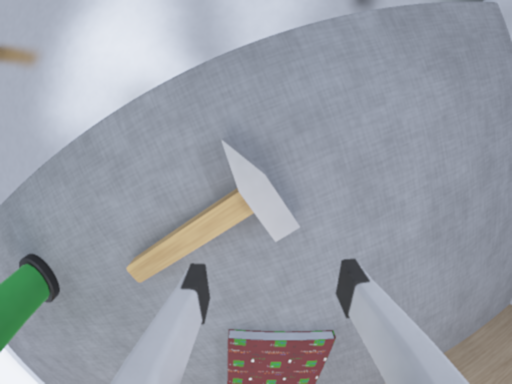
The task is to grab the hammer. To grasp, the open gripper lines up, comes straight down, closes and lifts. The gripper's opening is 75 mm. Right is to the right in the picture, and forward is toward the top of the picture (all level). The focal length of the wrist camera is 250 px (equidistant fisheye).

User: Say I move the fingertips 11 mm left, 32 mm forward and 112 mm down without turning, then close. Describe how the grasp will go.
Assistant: It's held firmly, and lifts cleanly.
